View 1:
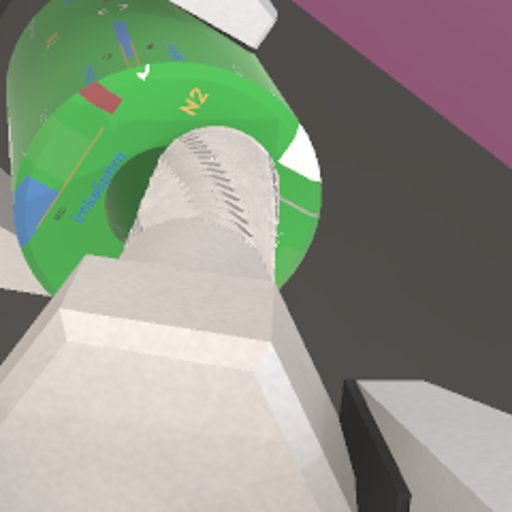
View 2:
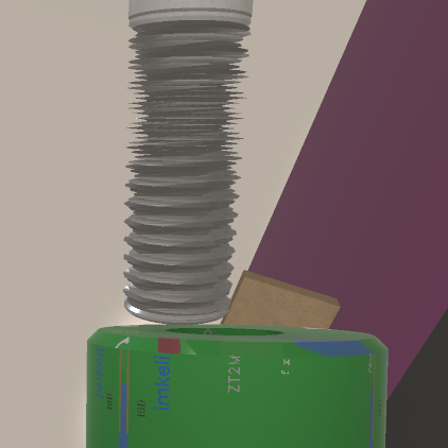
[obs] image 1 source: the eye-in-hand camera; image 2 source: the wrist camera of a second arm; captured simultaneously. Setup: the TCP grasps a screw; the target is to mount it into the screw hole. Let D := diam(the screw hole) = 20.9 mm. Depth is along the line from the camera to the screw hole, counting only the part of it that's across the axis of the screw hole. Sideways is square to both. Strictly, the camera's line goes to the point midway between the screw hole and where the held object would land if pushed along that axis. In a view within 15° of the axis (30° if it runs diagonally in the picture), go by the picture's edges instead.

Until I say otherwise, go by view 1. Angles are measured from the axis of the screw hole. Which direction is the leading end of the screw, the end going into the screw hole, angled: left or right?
right
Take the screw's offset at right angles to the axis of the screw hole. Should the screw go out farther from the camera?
Yes
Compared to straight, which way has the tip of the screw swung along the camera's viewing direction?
Away from the camera
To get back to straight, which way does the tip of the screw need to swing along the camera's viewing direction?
Toward the camera
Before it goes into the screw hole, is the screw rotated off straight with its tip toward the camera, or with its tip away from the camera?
It's rotated with its tip away from the camera.
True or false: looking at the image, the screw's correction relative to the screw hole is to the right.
False
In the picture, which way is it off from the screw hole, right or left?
right
